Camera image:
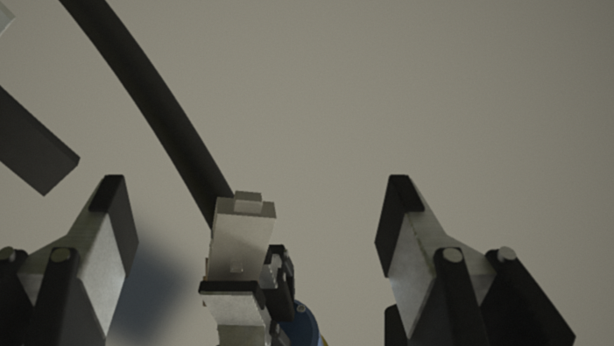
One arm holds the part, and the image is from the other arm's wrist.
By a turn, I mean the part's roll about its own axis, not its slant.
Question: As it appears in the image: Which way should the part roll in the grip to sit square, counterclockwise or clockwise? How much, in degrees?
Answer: Clockwise, 11 degrees
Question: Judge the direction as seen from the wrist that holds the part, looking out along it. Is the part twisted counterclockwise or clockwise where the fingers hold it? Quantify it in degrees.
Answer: Clockwise, 11 degrees
